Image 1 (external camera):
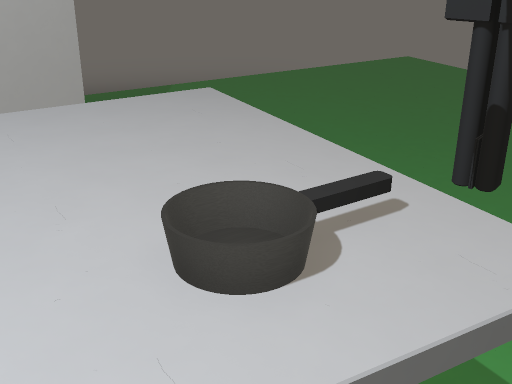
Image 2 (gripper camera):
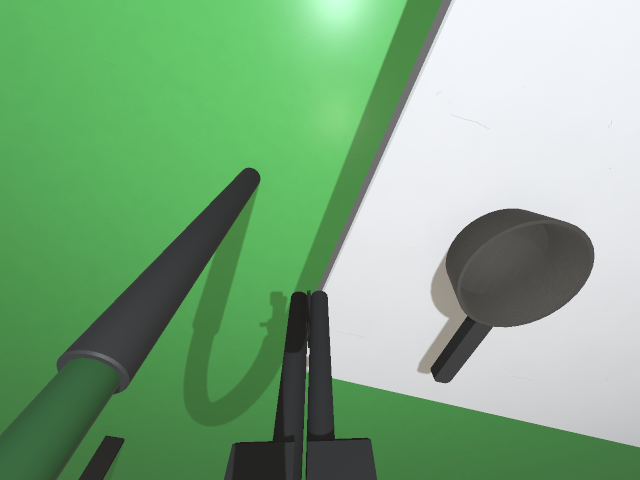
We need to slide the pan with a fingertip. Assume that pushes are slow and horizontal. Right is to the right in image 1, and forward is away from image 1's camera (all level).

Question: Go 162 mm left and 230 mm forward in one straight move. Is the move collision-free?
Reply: Yes.
